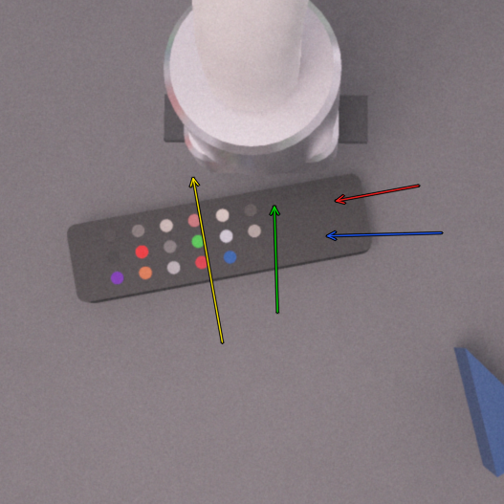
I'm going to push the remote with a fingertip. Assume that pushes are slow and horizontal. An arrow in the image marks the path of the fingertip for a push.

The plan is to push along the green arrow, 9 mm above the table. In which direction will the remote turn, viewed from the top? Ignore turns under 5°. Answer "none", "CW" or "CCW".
CCW
